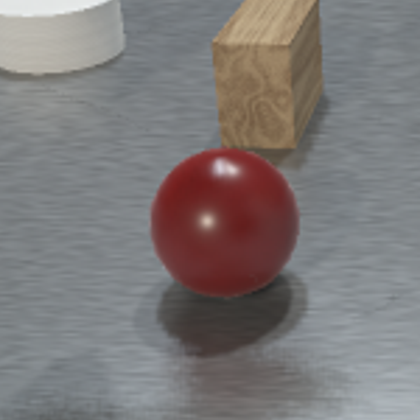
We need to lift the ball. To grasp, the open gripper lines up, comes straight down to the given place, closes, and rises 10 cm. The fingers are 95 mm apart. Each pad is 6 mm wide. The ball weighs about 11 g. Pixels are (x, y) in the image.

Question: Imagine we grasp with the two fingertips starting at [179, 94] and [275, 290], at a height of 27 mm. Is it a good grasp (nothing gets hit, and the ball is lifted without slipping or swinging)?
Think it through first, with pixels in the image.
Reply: Way in: clear.
The fingers overlap it by 5 mm from their tips.
They meet a corner or a slope.
That's too steep for friction to hold.
Answer: No.
